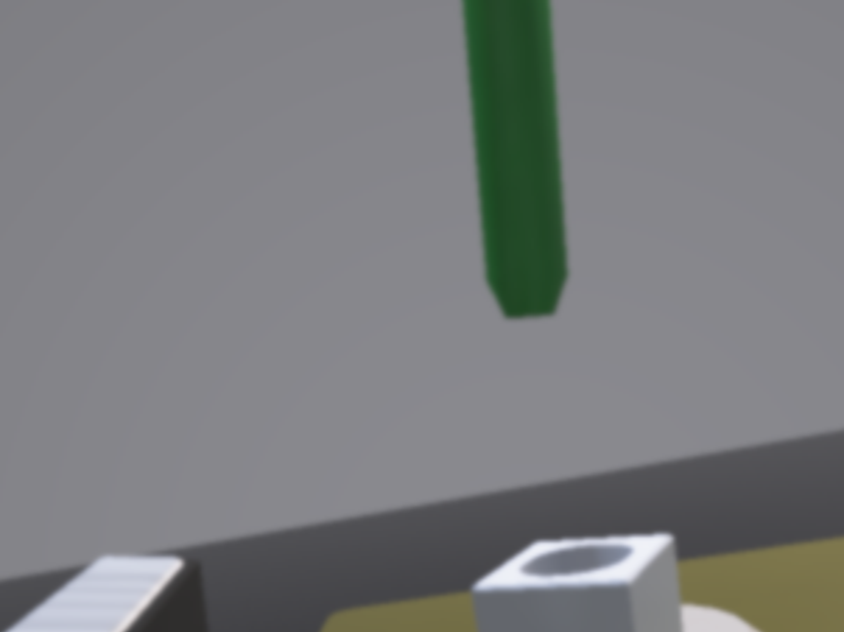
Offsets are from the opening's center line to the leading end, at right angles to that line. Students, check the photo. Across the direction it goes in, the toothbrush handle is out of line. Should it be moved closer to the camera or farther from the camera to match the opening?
Farther
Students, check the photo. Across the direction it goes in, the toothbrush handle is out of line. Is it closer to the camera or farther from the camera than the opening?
Closer
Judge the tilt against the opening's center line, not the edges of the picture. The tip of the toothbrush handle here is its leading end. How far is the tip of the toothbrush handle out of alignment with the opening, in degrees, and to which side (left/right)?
4 degrees, left
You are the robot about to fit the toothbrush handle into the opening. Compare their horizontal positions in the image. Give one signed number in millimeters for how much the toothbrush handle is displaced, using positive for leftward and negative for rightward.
+1.6 mm
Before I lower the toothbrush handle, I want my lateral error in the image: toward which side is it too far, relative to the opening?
The left.
